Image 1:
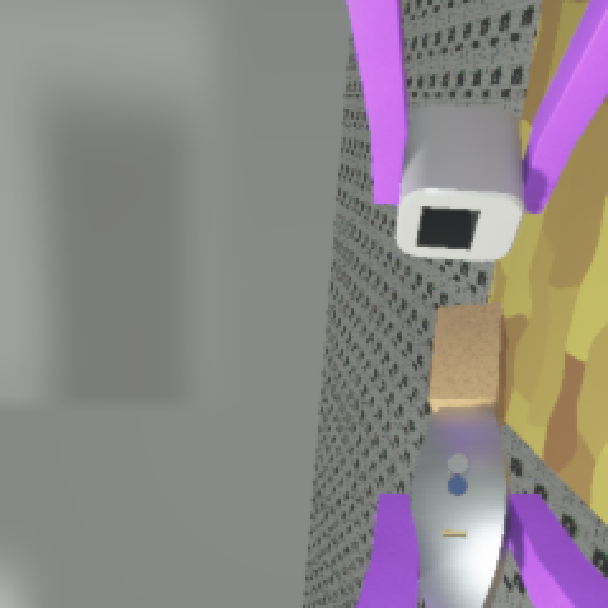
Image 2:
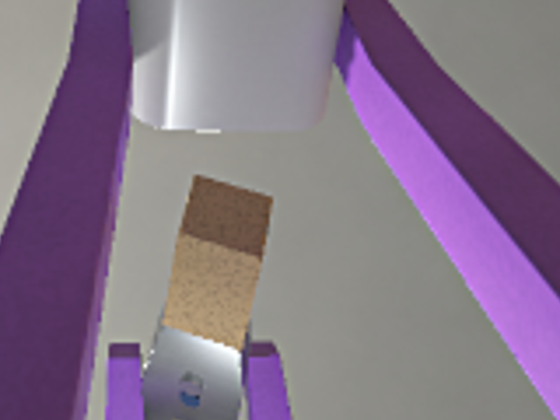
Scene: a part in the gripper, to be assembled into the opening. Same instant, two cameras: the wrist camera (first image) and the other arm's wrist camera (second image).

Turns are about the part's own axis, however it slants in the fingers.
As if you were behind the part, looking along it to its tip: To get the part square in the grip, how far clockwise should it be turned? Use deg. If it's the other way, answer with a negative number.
+17
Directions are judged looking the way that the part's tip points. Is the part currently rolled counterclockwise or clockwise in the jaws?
Counterclockwise
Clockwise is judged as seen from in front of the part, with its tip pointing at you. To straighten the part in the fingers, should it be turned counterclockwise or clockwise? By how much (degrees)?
17° counterclockwise
